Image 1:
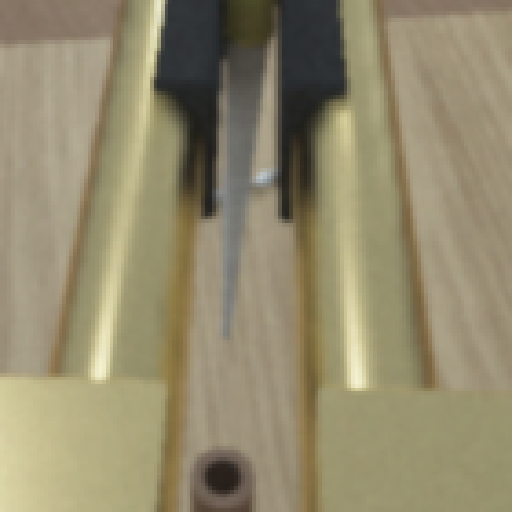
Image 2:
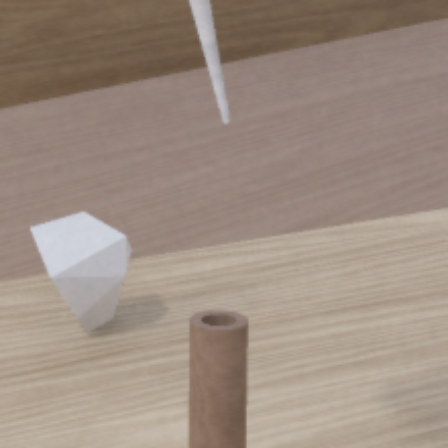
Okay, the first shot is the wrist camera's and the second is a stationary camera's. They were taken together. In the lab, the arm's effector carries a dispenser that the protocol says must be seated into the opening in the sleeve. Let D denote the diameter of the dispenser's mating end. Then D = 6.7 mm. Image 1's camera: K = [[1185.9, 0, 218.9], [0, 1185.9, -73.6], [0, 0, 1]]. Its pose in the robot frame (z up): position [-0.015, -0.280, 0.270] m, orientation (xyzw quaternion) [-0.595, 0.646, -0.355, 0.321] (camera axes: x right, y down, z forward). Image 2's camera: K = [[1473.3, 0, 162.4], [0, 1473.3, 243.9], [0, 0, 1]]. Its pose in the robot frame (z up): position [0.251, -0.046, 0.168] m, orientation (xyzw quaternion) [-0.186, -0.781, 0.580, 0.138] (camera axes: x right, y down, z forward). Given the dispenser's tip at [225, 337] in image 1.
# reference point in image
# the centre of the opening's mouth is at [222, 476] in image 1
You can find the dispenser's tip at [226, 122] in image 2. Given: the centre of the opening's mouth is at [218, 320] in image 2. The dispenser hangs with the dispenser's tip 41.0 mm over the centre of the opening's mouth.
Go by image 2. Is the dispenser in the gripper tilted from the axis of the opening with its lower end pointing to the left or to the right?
Right
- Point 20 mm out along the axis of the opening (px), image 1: [224, 409]
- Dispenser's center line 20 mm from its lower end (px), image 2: [204, 23]
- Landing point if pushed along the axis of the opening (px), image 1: [223, 483]
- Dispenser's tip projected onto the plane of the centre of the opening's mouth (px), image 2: [224, 319]
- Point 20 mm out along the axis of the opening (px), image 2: [219, 225]
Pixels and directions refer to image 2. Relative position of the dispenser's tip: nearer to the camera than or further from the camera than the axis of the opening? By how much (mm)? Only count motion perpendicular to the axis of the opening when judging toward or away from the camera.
Further, 1 mm
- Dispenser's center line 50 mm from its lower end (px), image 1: [246, 64]
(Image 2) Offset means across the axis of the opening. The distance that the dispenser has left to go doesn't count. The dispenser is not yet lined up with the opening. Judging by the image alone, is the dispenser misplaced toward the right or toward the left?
Toward the right
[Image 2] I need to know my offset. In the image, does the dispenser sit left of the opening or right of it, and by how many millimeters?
Right of it, 1 mm
